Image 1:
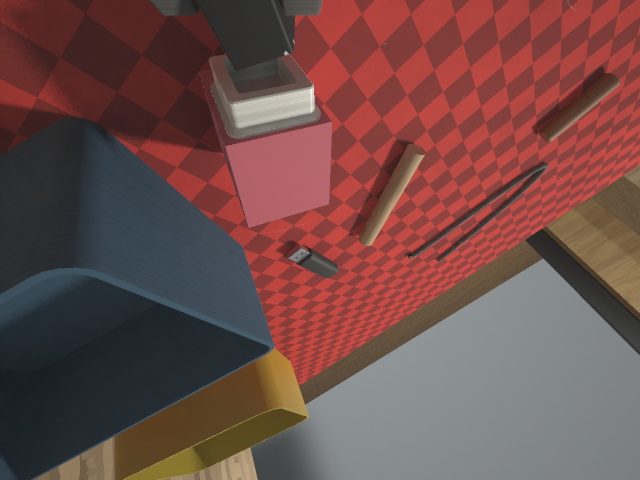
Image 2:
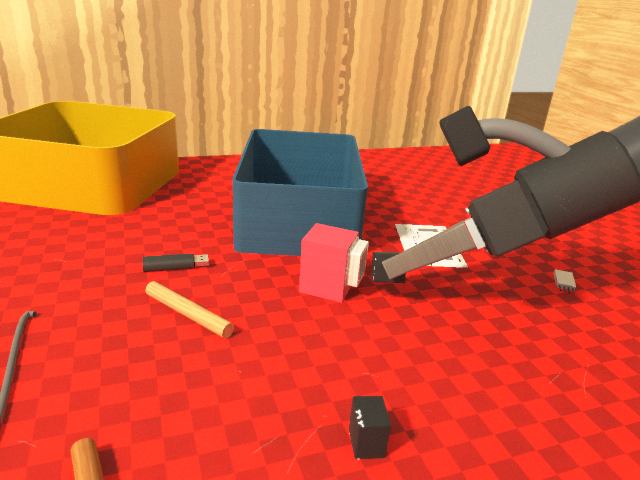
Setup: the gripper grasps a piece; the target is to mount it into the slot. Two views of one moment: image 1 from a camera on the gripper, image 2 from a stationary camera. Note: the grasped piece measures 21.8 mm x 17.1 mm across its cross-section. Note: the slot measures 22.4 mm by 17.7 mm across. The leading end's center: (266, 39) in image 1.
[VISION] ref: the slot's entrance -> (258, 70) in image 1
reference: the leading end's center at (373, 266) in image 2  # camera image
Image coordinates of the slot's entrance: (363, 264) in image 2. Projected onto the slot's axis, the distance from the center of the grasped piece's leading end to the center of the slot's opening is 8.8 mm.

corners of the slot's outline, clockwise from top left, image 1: (222, 59), (275, 51), (298, 82), (238, 94)
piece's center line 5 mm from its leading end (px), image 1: (258, 20)
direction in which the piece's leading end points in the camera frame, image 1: [0.29, 0.45, 0.84]
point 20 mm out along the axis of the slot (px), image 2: (387, 269)
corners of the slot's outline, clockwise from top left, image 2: (367, 247), (364, 271), (358, 281), (361, 256)
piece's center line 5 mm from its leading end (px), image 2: (379, 266)
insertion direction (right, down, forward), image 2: [-0.94, -0.21, 0.26]
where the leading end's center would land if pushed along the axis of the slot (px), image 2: (362, 263)
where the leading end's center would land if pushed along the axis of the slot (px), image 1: (270, 72)
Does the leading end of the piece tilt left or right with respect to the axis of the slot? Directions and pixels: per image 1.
right
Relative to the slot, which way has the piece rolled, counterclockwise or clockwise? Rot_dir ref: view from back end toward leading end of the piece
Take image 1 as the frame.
clockwise
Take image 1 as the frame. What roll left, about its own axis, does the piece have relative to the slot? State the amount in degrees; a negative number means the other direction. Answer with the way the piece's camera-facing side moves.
+22
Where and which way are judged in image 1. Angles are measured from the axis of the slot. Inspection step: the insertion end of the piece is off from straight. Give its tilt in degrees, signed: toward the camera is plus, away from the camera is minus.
-5°
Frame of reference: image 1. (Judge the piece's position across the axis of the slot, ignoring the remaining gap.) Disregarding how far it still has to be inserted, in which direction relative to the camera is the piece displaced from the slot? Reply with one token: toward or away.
toward
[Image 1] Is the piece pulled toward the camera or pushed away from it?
pulled
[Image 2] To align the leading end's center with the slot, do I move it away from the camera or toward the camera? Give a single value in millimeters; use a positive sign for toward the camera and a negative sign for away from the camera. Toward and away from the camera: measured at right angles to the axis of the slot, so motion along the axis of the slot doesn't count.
-3.6
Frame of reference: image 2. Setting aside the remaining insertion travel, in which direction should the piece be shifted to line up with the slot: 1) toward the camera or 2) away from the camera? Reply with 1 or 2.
2
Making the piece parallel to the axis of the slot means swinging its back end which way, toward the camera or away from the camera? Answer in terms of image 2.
toward
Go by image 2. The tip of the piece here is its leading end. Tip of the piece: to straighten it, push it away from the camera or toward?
Away
